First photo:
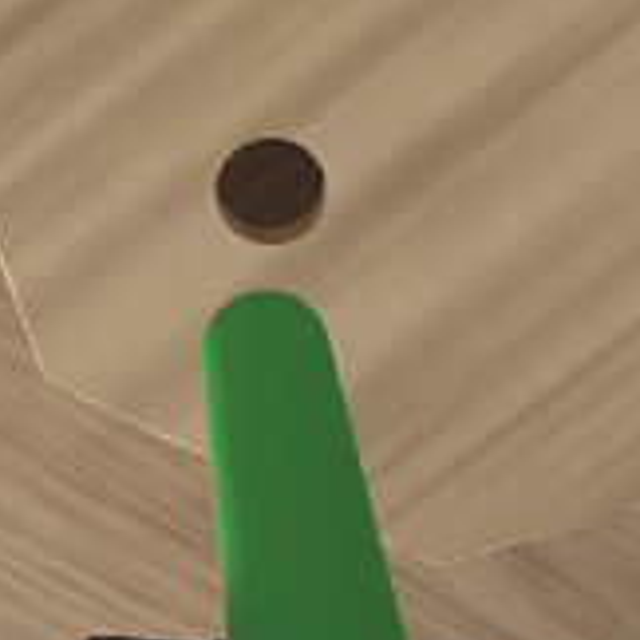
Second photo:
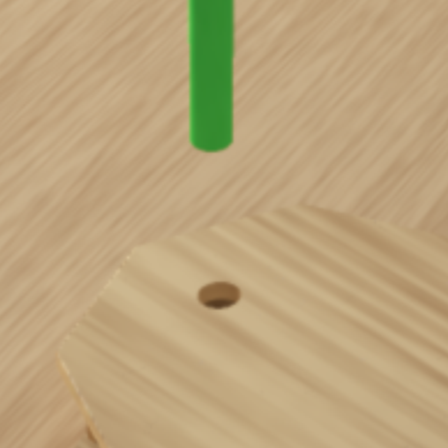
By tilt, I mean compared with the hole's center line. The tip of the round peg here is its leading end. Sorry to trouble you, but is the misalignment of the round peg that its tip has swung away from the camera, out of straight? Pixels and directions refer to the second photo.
Yes
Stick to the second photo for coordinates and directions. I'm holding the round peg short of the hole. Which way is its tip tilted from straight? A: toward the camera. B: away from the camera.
B
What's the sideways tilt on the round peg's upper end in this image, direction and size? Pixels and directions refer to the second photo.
Right, 2.4°
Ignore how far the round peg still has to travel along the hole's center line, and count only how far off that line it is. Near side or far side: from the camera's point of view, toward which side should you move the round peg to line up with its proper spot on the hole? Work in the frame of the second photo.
Near side
